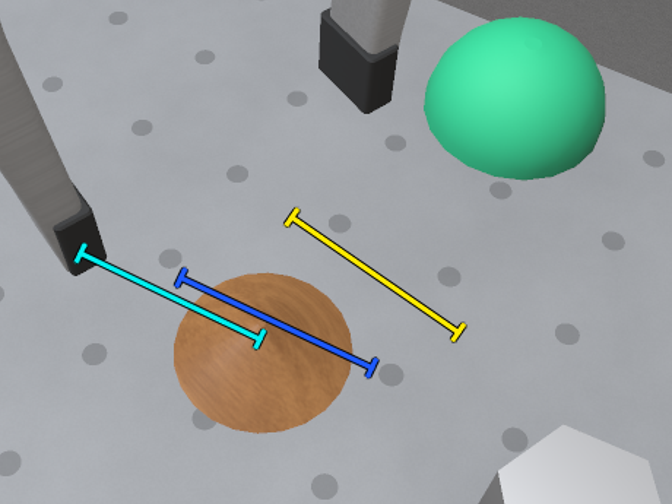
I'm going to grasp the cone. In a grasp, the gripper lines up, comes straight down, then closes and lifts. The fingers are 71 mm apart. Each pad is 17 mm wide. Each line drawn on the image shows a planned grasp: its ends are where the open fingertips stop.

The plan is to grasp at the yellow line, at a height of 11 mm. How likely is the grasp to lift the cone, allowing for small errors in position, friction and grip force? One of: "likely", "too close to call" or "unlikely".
unlikely
